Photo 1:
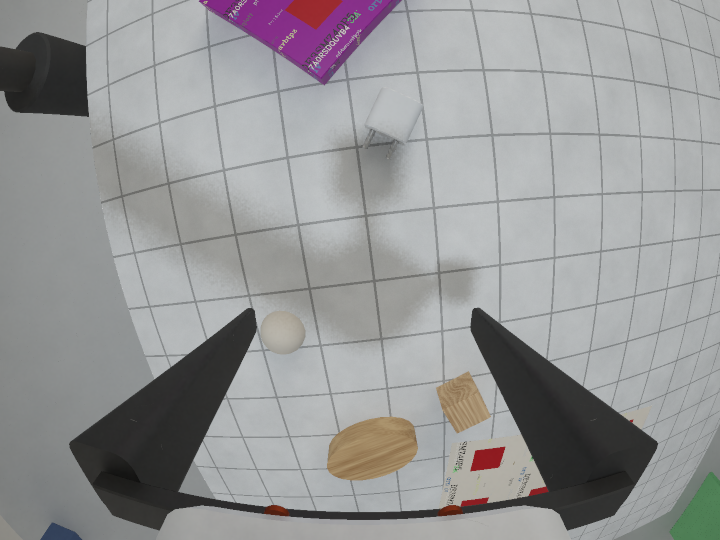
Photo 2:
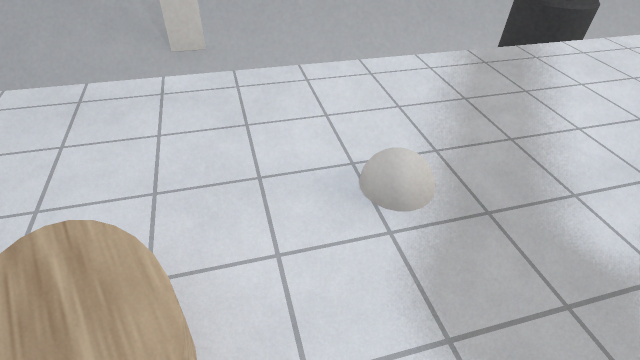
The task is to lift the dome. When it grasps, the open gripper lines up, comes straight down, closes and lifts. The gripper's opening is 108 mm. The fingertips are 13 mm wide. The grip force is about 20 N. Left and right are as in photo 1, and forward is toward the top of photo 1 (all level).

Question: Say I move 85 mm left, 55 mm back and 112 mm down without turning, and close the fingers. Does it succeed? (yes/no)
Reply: no

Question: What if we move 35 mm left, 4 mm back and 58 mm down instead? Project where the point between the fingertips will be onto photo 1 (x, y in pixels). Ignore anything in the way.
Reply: [309, 287]

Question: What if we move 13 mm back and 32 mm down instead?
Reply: [363, 317]

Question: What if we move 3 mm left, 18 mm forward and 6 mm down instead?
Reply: [356, 281]

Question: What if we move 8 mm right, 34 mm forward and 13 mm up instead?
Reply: [383, 259]
